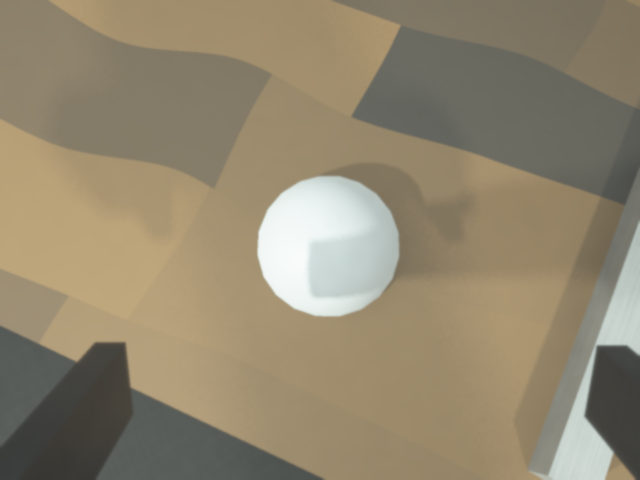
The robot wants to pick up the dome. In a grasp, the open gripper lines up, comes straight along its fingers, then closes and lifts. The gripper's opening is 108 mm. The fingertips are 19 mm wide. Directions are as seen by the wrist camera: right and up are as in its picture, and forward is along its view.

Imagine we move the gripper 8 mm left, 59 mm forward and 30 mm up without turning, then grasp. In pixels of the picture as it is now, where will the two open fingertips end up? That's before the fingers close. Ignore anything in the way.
[172, 244] and [477, 246]

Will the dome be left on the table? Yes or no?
Yes
